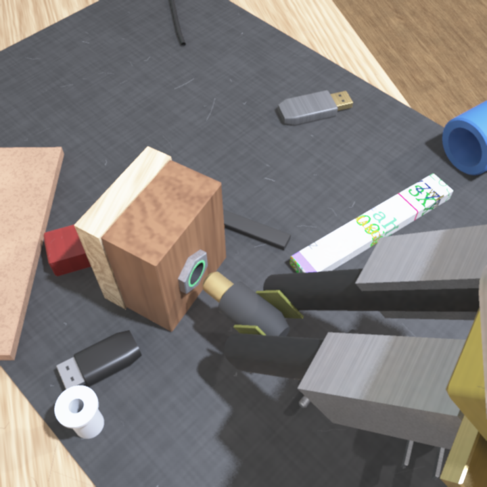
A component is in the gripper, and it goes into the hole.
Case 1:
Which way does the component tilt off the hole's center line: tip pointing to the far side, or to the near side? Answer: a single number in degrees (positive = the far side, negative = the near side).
5
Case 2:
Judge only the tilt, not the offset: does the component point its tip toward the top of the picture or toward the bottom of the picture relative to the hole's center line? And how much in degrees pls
10 deg up
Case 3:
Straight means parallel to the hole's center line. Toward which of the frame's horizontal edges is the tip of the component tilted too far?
Toward the top edge
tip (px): (208, 279)
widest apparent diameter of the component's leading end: 16 px
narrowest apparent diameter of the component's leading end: 6 px
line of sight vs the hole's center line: 70 deg
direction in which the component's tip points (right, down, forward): [-0.74, -0.55, 0.39]
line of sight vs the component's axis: 67 deg
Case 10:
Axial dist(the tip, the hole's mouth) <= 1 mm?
no
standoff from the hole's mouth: 6.6 mm
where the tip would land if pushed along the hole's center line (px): (196, 273)
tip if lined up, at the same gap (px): (208, 279)
